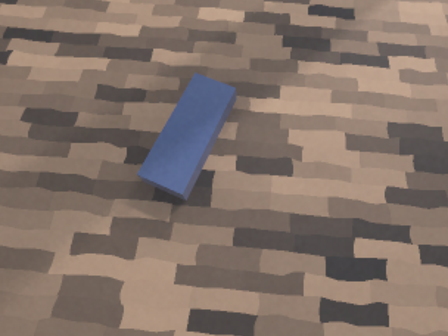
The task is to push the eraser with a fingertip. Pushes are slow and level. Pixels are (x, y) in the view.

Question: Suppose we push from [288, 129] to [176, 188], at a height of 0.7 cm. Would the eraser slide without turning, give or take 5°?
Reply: No
